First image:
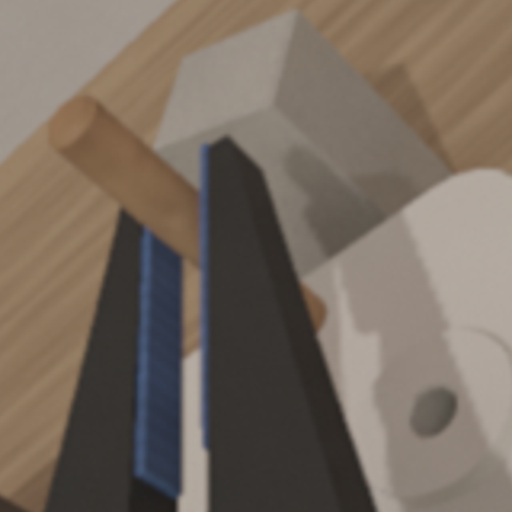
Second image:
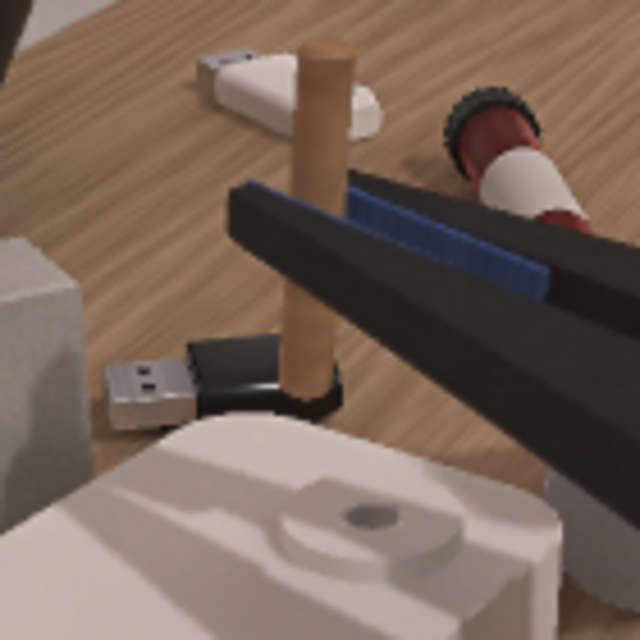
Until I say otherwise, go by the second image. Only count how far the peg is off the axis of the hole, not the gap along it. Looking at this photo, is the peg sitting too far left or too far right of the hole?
It's sitting too far left.
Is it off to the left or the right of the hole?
left
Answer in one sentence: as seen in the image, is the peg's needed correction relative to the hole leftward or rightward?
Its needed correction is rightward.
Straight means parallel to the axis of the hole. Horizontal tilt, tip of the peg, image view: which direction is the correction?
Right
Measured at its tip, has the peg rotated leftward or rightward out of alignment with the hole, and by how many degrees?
Leftward, 4°
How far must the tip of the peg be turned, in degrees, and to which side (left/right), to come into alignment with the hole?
4 degrees, right
